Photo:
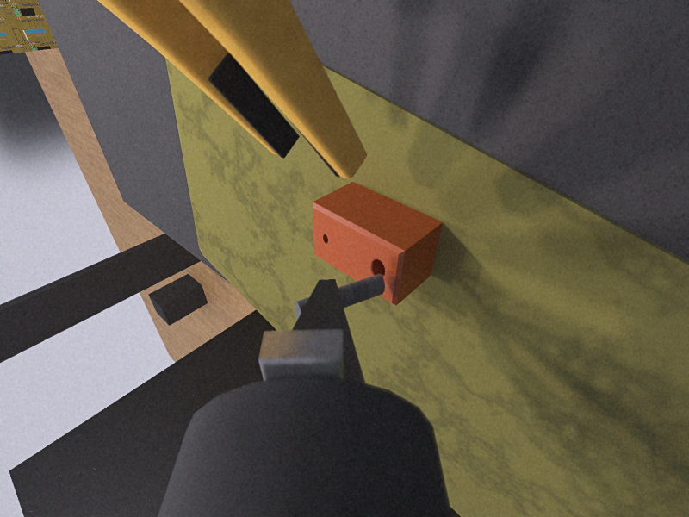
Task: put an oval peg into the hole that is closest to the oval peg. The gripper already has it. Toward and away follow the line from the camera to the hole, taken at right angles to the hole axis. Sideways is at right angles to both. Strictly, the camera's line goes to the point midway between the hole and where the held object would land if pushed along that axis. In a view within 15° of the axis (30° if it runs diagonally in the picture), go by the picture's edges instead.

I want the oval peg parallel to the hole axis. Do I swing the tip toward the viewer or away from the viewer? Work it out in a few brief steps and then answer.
If it were straight, the oval peg would be seen about 53° from end-on
It's seen about 62° from end-on
Its rear end leans 62 - 53 = 9° away from the viewer, so its tip points toward the viewer
Final answer: away
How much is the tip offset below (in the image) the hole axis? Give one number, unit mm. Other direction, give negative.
5.4
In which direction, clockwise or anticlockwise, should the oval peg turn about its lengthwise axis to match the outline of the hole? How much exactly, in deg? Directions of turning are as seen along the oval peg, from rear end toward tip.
clockwise, 3°
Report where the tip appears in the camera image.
[380, 284]
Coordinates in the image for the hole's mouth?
[378, 269]
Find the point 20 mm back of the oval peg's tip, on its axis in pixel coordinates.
[338, 298]
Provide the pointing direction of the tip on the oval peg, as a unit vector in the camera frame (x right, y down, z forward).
[0.88, -0.26, 0.41]
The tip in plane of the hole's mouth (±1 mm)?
no
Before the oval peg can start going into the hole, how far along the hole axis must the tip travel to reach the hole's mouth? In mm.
5.3 mm
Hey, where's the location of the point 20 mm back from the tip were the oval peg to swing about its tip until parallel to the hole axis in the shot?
[347, 309]
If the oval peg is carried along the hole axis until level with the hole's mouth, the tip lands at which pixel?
[388, 278]
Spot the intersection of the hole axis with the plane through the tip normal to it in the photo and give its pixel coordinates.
[370, 275]
